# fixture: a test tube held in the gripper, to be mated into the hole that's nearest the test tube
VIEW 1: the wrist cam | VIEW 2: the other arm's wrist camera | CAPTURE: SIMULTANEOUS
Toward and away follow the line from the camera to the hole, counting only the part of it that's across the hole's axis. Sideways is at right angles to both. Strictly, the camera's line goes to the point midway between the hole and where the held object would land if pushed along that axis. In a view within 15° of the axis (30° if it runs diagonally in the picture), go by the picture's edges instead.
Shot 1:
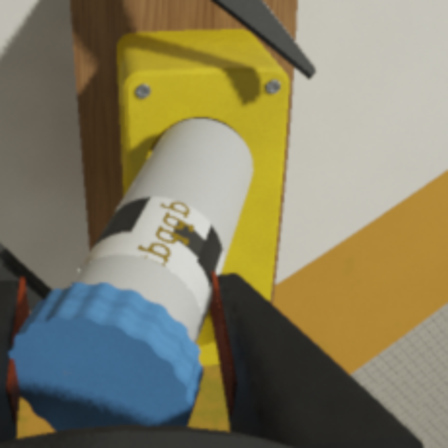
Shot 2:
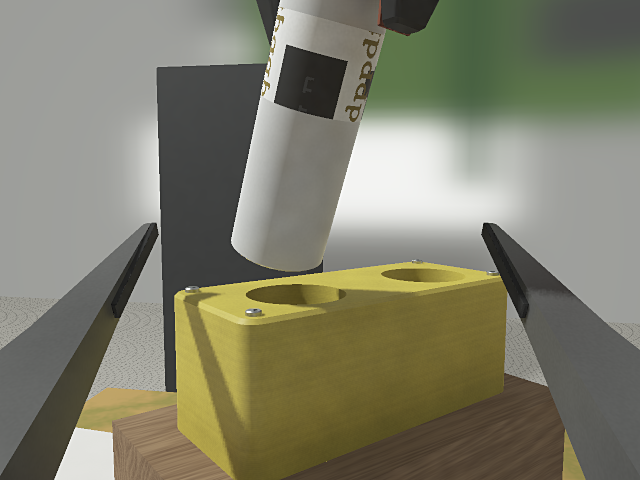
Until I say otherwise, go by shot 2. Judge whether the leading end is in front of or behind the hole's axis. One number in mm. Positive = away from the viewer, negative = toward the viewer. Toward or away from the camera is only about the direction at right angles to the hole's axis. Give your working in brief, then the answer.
Shot 2: leading end at (276, 251), hole at (296, 293)
Shot 1: leading end at (204, 162), hole at (197, 164)
Let g be the gap along the axis, d the offset away from shot 2's camera, and s the offset to the right in shot 2
s ≈ -6.0 mm
In shot 2 it looks 12.6 mm out along the axis: 0.98 g + 0.2 d = 12.6
In shot 1 it looks 2.0 mm across the axis (right is positive): 0.62 d - 0.78 s = 2.0
Solving: g = 13.7 mm, d = -4.3 mm
Final answer: -4.3

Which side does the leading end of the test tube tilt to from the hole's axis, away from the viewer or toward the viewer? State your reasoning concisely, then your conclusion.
If it were straight, the test tube would be seen about 83° from end-on
It's seen about 66° from end-on
Its tail end leans 83 - 66 = 17° toward the viewer, so its leading end points away from the viewer
Final answer: away

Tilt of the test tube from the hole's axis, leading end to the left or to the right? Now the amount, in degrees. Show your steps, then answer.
Leading end at (276, 251)
50 mm back along its center line: (316, 84)
If it were straight, that would be at (275, 80)
The difference has a component of 40.4 px to the right
At about 3.6 px/mm, that's 40.4 / 3.6 = 11.2 mm
Its tail end leans asin(11.2 / 50) = 13° that way, so its leading end points to the left
Final answer: left, 13°
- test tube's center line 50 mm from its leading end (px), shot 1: (156, 265)
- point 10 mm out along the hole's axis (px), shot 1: (202, 179)
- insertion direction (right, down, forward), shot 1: [-0.04, -0.58, 0.81]
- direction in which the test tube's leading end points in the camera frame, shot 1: [0.32, -0.59, 0.74]
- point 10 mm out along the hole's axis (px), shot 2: (296, 261)
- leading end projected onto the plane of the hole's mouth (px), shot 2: (276, 296)
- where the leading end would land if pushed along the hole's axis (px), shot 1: (196, 142)
